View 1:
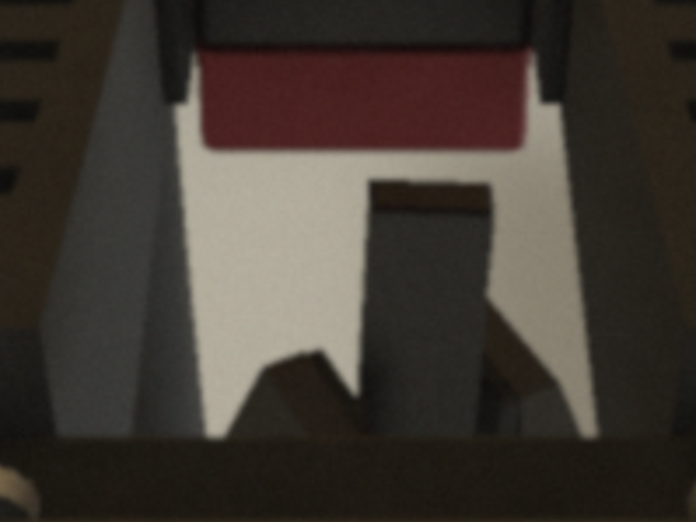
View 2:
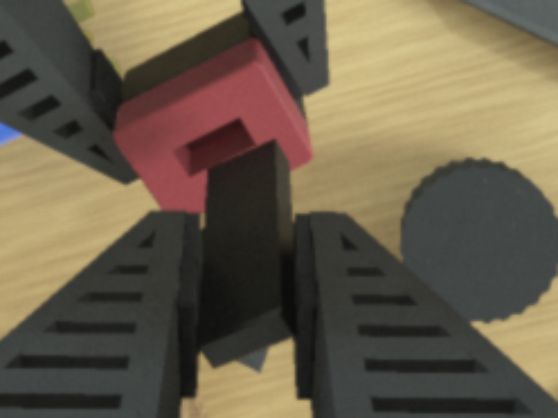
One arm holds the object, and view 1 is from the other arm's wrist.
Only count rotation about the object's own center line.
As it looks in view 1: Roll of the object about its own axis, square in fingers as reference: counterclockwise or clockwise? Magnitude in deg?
29° clockwise

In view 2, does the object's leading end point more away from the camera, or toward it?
away

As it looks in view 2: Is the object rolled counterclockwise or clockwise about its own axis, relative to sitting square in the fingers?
counterclockwise

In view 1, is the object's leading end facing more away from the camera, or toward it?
toward

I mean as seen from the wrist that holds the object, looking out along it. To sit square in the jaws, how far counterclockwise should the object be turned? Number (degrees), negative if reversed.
-29
